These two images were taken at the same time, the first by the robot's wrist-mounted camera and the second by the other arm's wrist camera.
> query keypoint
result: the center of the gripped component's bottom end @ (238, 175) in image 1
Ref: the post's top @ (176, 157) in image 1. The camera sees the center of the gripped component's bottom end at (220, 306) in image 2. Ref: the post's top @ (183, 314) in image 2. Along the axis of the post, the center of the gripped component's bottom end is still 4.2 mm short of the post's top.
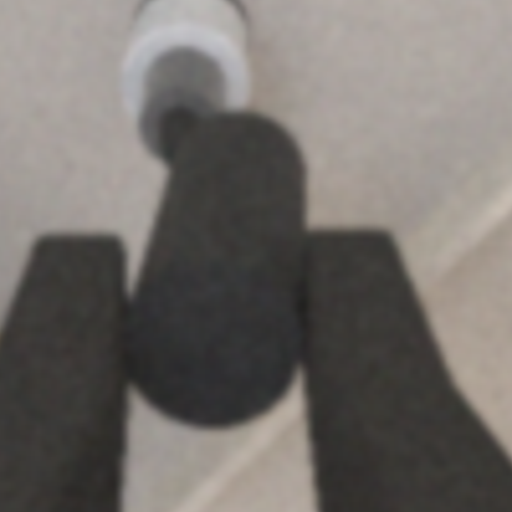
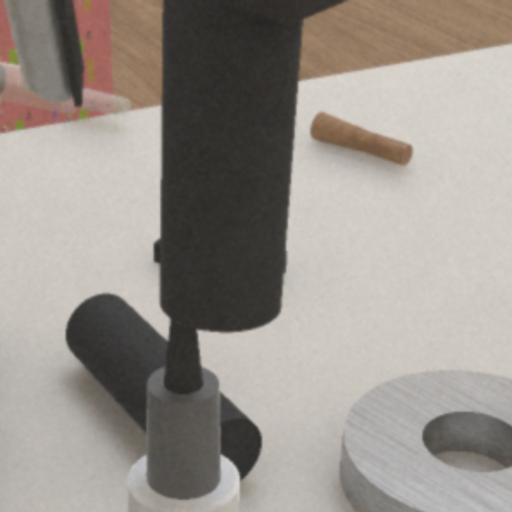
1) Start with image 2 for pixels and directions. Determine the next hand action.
Swing the gripped component's back end 4.6° closer to the camera, pivoting on its leading end. Shift the gripped component 4.8 mm left and 5.3 mm farther from the camera. Then slide it straight on.
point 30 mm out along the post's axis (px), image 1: (163, 263)
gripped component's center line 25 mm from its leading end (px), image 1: (227, 247)
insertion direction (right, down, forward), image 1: [0.00, -0.37, 0.93]
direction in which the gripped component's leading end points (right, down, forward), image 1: [0.04, -0.30, 0.95]
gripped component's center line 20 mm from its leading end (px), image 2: (227, 145)
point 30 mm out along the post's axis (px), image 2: (182, 82)
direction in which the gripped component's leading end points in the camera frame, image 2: [-0.04, 0.82, 0.57]
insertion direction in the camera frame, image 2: [-0.02, 0.77, 0.64]
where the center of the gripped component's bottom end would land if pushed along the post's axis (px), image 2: (219, 336)
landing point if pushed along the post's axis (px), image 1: (239, 162)
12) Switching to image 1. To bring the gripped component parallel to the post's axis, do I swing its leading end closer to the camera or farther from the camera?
closer
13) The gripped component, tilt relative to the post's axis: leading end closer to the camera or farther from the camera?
farther
